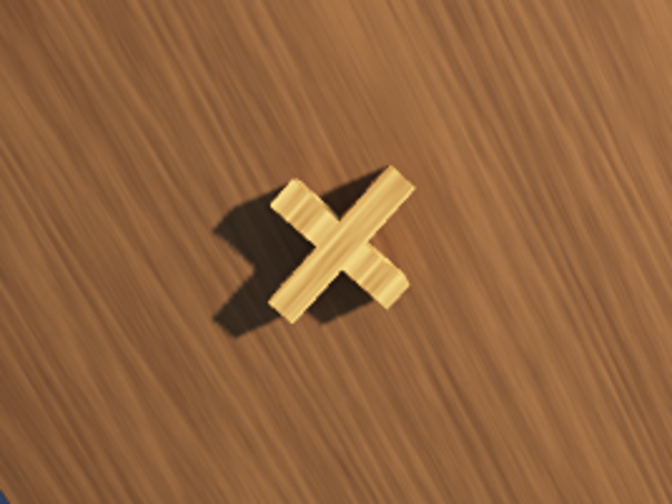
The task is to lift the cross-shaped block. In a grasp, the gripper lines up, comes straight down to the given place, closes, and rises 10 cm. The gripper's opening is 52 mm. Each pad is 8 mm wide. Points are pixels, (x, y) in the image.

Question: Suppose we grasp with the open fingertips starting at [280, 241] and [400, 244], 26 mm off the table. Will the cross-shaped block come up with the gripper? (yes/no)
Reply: yes
